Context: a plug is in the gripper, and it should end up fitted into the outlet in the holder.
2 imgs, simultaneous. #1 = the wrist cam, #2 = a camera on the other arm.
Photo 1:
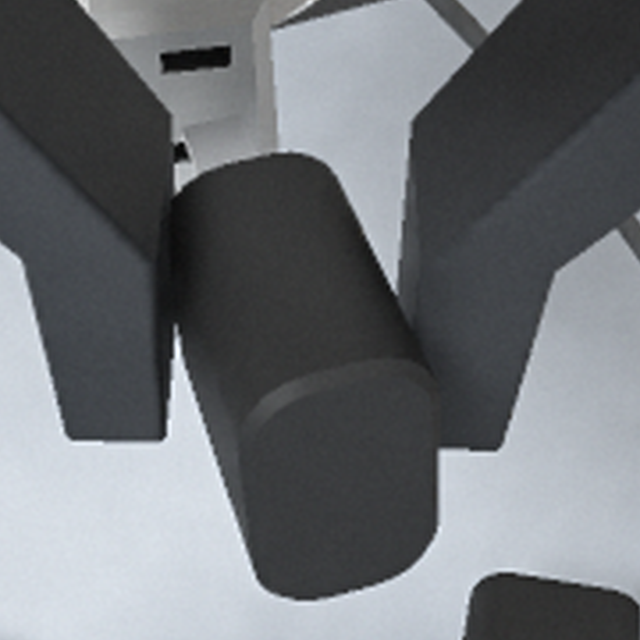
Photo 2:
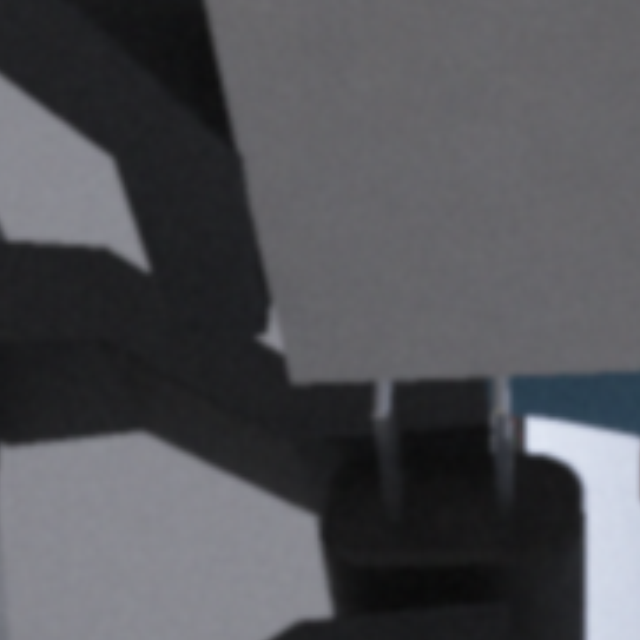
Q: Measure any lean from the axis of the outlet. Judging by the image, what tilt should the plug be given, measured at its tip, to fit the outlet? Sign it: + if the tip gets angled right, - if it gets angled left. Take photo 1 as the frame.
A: 9°

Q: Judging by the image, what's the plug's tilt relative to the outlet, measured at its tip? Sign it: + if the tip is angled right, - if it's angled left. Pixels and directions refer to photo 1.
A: -9°

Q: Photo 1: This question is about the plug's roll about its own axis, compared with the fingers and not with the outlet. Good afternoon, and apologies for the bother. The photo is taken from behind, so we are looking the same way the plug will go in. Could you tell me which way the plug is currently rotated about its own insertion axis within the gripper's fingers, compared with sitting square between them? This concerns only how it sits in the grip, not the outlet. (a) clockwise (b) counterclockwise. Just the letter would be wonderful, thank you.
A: b

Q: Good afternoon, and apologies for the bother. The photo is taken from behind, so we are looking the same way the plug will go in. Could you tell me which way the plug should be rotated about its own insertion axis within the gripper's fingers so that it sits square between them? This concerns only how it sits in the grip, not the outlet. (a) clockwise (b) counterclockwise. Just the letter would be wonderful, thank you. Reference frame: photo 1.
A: a

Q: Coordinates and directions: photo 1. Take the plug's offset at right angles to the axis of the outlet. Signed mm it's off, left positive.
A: -0.8 mm

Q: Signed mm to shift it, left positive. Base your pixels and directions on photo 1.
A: 0.8 mm

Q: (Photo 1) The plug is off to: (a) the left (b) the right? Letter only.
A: b

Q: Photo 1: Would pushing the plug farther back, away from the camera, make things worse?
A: Yes
